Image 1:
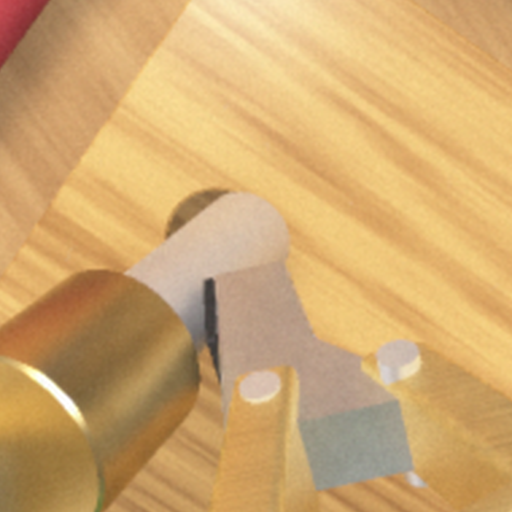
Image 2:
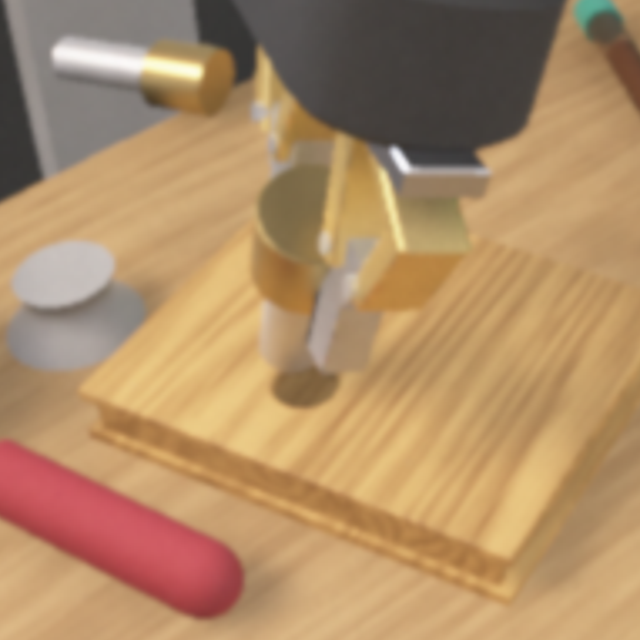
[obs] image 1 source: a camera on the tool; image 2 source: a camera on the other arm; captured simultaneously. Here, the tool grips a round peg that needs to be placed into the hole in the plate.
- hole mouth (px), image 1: (215, 237)
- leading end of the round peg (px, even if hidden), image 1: (251, 231)
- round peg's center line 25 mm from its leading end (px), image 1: (180, 296)
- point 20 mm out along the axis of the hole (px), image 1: (212, 272)
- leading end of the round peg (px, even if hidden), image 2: (289, 348)
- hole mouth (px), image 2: (305, 384)
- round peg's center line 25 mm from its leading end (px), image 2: (297, 301)
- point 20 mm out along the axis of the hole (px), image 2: (298, 321)
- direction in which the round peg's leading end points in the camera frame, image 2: [-0.22, 0.27, 0.94]
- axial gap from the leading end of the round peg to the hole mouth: 6.9 mm
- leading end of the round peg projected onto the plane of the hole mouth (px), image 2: (292, 369)
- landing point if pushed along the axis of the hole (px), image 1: (251, 220)

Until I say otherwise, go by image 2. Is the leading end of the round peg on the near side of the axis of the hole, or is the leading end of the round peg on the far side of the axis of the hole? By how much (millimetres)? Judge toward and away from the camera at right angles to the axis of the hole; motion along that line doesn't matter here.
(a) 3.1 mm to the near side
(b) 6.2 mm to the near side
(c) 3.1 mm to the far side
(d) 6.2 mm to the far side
d

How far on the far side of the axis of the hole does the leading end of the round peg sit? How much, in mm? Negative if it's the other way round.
6.2

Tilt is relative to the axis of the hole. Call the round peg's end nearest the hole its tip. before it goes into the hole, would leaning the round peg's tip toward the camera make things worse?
no

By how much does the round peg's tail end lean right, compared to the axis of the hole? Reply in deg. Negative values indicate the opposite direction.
7

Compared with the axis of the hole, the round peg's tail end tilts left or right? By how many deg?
right, 7 deg
